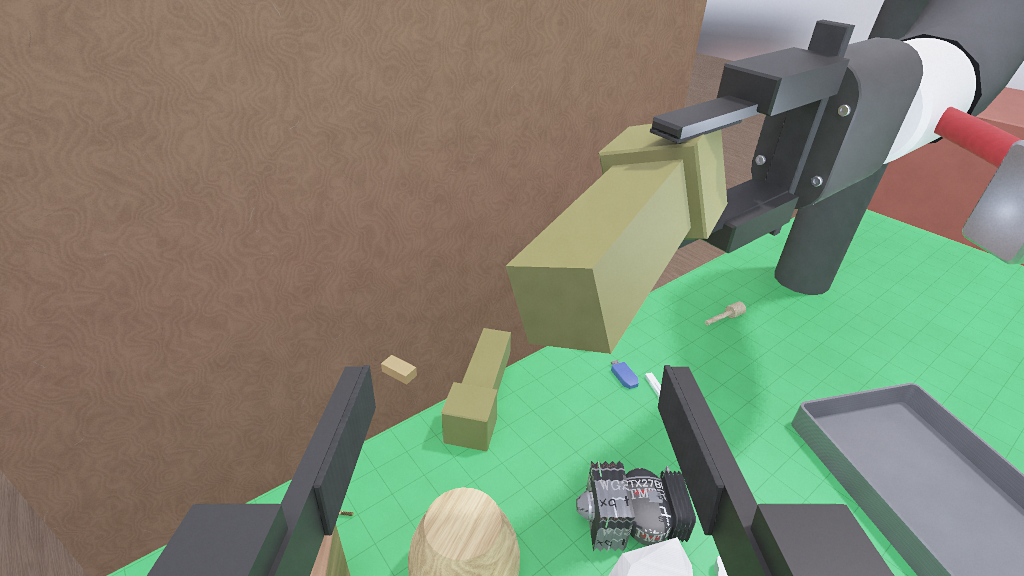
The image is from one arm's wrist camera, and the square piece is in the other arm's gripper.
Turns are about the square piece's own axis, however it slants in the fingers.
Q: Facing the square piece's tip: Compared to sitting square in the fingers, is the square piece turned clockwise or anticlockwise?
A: anticlockwise
